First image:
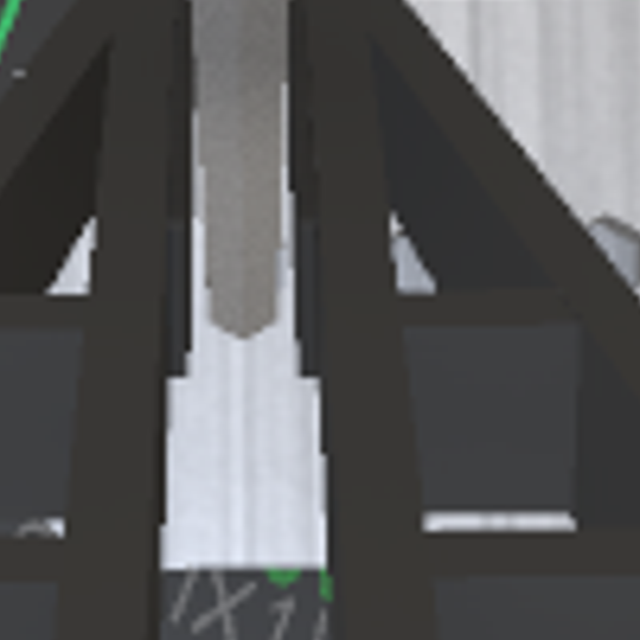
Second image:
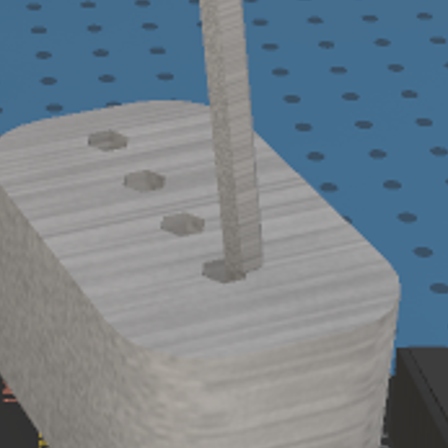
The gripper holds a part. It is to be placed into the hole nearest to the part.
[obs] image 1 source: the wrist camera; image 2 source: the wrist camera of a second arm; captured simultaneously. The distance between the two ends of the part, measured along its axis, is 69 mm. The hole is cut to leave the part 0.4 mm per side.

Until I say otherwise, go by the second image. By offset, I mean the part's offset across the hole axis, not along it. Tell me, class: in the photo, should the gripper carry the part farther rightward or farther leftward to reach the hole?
It should carry it farther leftward.
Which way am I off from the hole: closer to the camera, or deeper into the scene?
Deeper into the scene.
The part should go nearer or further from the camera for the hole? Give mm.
Nearer, 1.0 mm.
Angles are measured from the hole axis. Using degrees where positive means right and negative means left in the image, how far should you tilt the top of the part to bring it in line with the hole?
8°
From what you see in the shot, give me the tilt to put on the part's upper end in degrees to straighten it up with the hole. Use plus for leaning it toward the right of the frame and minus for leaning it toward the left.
8°
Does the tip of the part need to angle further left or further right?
Further left
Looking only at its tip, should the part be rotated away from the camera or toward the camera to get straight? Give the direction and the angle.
Toward the camera, 3°
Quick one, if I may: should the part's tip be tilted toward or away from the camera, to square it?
Toward
